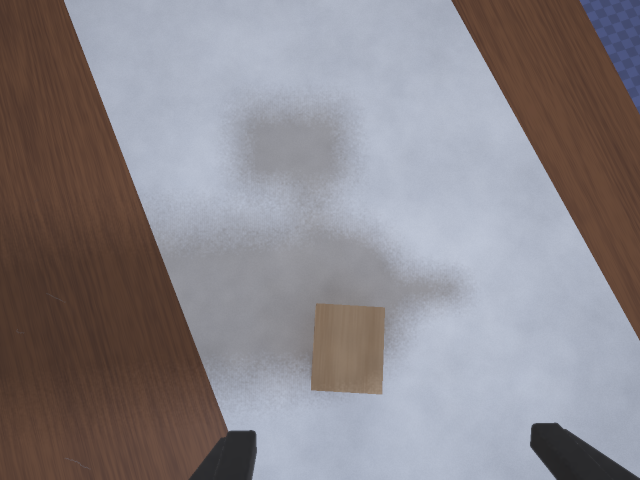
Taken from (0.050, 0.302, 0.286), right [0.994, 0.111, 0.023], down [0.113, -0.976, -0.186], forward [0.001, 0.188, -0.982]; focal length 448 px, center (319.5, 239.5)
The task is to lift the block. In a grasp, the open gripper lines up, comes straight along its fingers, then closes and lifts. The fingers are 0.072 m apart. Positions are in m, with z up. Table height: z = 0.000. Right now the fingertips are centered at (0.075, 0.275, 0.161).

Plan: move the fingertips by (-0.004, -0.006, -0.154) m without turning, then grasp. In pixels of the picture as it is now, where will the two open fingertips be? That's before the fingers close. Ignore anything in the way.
(279, 385) and (399, 382)

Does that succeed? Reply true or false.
false
